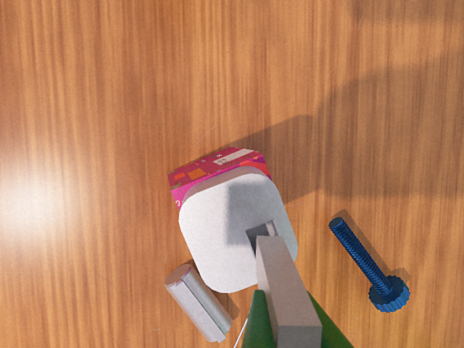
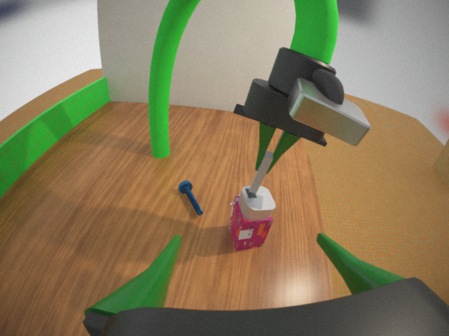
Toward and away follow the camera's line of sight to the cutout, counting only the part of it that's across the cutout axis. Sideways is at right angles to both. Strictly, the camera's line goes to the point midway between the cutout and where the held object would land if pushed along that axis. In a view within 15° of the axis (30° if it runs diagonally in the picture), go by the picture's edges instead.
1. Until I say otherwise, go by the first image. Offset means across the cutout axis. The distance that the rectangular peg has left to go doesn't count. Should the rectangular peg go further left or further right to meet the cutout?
right
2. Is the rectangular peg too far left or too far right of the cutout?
left
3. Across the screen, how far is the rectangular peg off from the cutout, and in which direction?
0.8 mm to the left
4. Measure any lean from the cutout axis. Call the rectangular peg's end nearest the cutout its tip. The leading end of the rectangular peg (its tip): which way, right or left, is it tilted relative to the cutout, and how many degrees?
Right, 3°
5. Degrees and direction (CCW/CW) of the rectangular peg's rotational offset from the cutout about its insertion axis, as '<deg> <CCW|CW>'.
22 CW
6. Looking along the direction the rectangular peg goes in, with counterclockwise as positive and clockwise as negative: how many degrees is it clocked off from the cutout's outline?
-22°
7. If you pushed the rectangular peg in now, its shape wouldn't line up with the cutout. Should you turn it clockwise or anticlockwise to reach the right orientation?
Turn it anticlockwise.
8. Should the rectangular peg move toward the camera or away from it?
toward
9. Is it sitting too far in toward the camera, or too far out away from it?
Too far out away from it
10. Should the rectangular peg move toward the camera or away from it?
toward
